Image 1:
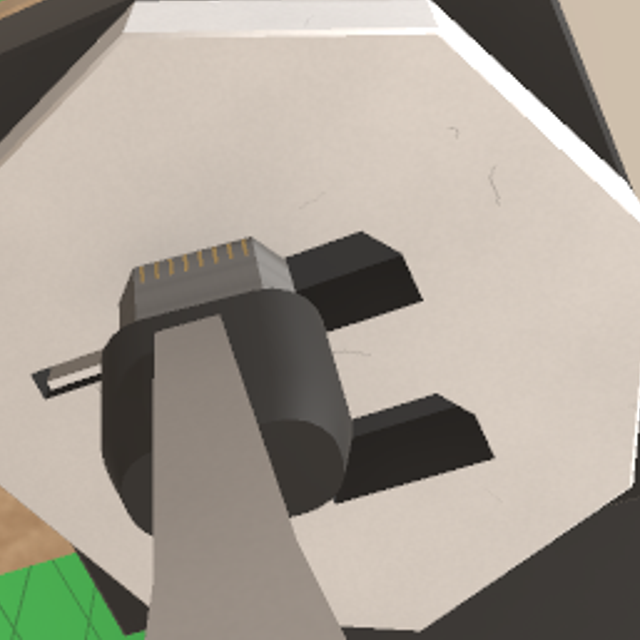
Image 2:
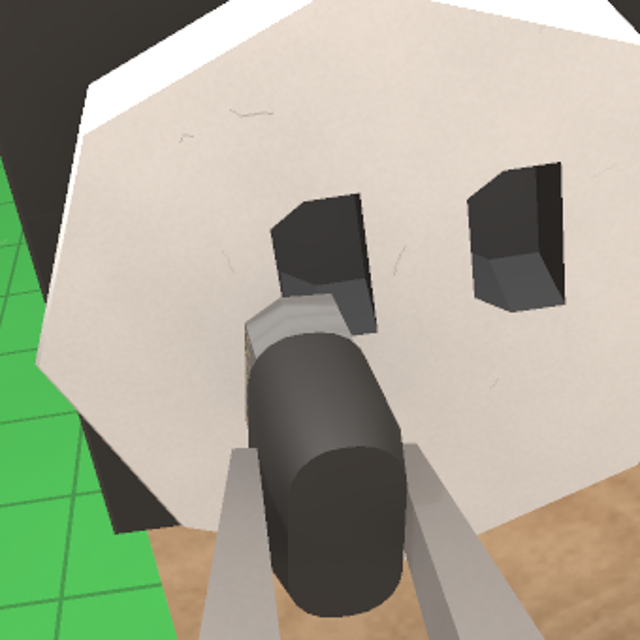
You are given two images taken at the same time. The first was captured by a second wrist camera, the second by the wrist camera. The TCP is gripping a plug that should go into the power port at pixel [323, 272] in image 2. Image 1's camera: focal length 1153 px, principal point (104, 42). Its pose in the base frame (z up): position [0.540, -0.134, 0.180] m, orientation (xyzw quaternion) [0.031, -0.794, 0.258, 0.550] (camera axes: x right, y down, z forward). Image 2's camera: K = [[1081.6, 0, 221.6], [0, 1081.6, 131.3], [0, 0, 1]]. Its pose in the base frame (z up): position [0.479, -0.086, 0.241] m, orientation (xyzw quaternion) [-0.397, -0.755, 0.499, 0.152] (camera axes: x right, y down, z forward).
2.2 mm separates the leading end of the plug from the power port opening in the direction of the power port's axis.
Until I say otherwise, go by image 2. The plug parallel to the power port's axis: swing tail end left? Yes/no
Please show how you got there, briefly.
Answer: Leading end at (287, 367)
30 mm back along its center line: (336, 506)
If it were straight, that would be at (305, 531)
The difference has a component of 34.6 px right
At about 8.43 px/mm, that's 34.6 / 8.43 = 4.1 mm
Its tail end leans asin(4.1 / 30) = 8° that way, so its leading end points left
Final answer: Yes
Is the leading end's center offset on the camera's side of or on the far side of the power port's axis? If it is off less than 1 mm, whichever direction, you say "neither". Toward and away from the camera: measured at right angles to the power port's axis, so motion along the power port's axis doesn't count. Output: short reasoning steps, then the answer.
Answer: Image 2: leading end at (287, 367), power port at (323, 272)
Image 1: leading end at (203, 287), power port at (321, 290)
Let g be the gap along the axis, d the offset away from image 2's camera, and s the offset to the right in image 2
s ≈ -7.0 mm
In image 2 it looks 12.6 mm out along the axis: 0.58 g + 0.82 d + 0.03 s = 12.6
In image 1 it looks -15.6 mm across the axis (right is positive): -0.95 d + 0.31 s = -15.6
Solving: g = 2.1 mm, d = 14.1 mm
Final answer: Far side
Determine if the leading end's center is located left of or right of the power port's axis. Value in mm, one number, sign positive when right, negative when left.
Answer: -7.0
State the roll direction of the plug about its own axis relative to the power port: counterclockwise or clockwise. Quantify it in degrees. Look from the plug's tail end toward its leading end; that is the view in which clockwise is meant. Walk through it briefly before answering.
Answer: Across its leading end, its midline runs from (245, 371) to (329, 363)
Matched to the power port, that would run from (245, 377) to (328, 357)
So it's rolled about 9° clockwise
Final answer: 9° clockwise
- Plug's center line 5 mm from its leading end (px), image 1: (207, 310)
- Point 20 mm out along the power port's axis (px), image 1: (327, 378)
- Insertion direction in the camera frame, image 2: [-0.02, -0.46, 0.89]
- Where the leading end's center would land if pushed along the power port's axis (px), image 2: (286, 357)
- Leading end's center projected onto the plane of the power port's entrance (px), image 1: (204, 279)
